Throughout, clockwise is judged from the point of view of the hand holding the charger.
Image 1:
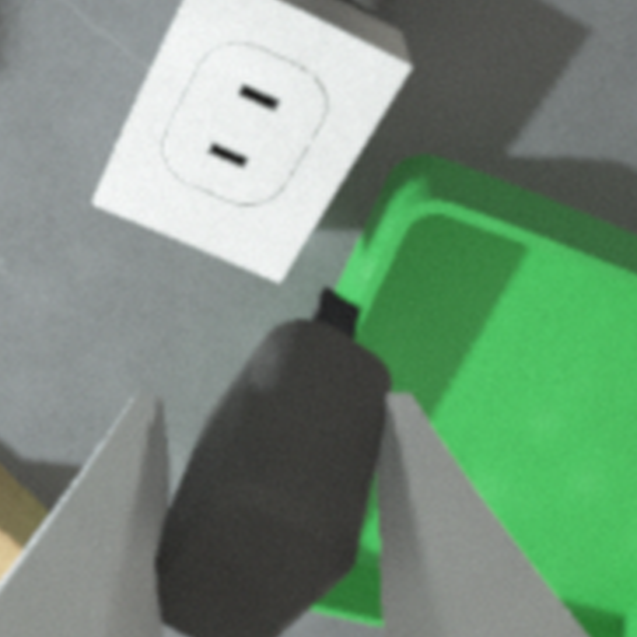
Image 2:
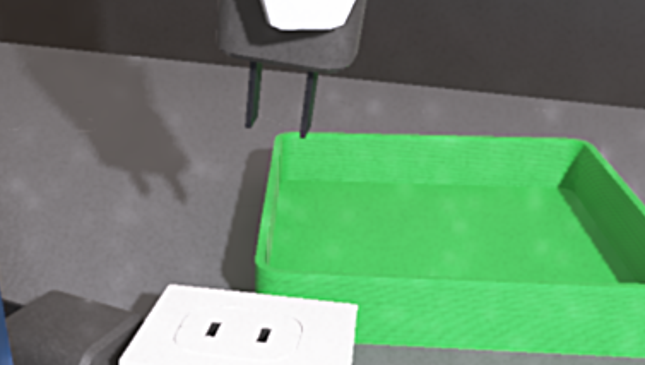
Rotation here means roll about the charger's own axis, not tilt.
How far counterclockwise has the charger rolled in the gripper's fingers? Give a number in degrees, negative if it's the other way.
-29
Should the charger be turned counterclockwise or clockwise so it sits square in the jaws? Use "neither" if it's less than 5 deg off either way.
counterclockwise
